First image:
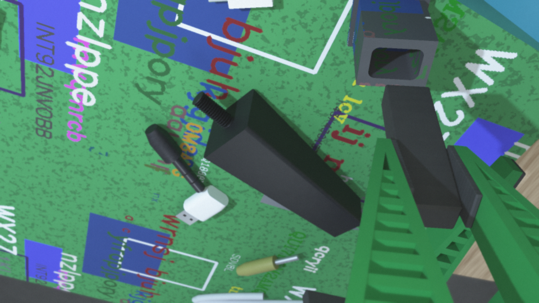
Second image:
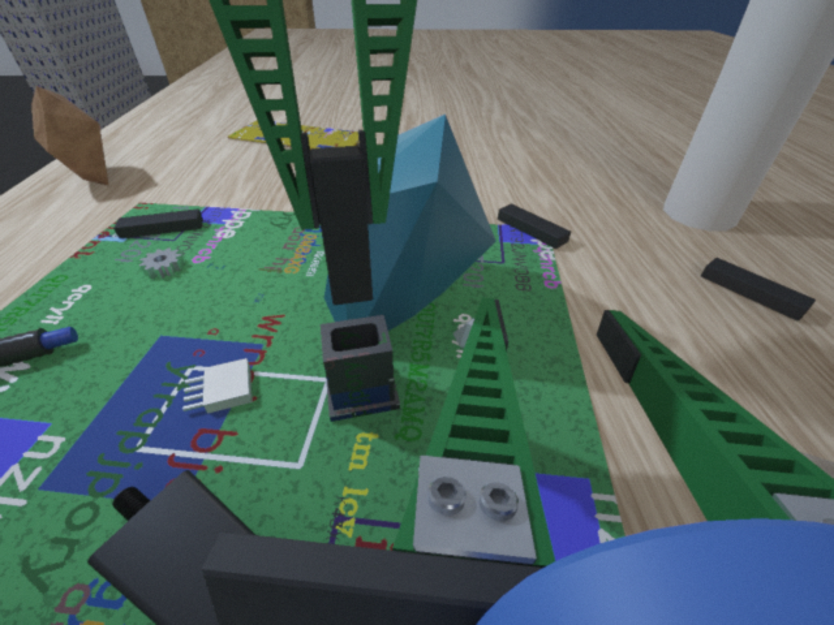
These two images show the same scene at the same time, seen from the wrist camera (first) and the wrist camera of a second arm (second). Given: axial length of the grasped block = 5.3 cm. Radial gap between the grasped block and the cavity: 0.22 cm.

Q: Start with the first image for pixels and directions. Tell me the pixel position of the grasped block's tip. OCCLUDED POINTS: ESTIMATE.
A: (404,95)
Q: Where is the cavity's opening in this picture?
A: (395,64)
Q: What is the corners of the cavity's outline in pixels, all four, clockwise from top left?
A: (372,47), (425,49), (417,80), (367,77)
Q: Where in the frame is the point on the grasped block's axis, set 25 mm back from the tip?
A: (415,145)
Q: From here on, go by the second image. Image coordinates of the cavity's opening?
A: (355,336)
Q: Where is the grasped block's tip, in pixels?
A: (352,296)
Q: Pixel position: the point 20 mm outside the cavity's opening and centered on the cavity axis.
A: (350,298)
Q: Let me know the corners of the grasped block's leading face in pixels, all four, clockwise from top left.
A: (333,292), (368,287), (371,300), (334,305)
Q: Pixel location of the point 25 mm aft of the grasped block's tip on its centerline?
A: (345,237)
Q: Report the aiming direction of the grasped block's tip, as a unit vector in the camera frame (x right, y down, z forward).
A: [-0.02, 0.74, 0.67]
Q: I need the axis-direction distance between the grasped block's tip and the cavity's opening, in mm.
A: 20.1
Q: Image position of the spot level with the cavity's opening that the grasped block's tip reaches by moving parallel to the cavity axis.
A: (356,335)
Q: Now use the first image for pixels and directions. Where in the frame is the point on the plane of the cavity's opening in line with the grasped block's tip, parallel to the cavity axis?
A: (397,62)
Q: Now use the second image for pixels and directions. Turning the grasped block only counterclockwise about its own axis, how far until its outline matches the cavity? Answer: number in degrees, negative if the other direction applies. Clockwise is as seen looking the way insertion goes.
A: 0
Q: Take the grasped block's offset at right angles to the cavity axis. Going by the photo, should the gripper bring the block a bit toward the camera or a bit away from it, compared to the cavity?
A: A bit toward the camera, 0.7 mm.
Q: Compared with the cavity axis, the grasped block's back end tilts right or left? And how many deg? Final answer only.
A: 0 degrees
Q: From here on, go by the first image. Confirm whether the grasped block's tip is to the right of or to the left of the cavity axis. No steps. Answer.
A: right
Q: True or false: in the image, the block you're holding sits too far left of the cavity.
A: False
